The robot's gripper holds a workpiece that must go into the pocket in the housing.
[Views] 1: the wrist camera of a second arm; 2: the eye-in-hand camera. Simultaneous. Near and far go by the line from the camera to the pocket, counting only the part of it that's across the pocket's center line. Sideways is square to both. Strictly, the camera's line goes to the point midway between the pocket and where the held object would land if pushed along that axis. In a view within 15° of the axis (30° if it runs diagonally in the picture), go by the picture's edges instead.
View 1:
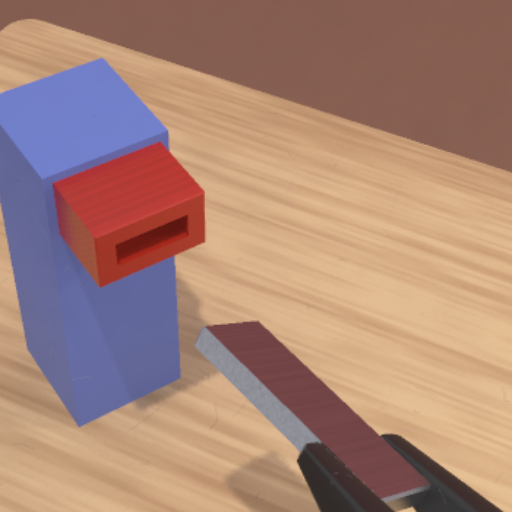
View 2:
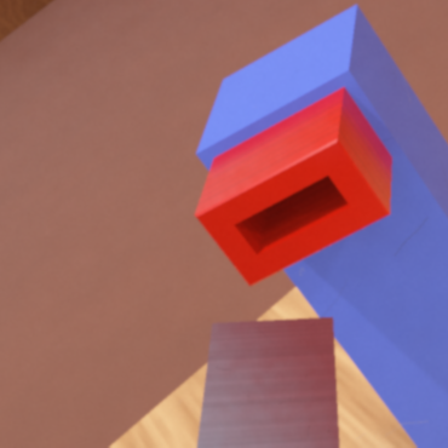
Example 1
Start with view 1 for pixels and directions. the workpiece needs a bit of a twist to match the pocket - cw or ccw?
ccw
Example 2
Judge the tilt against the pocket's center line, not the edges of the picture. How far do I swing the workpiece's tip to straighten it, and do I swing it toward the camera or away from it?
2°, away from the camera
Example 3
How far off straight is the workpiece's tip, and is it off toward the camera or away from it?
2°, toward the camera
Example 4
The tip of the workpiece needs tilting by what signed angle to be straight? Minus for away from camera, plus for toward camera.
-2°
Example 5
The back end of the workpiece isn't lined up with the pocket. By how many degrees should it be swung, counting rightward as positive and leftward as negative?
-6°
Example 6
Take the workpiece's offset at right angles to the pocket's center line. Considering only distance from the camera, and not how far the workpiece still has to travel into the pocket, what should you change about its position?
Move it closer to the camera
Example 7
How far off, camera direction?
0.8 mm too far from the camera.
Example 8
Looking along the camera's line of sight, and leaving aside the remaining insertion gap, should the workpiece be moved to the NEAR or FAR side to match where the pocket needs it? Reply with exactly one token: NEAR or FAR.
NEAR
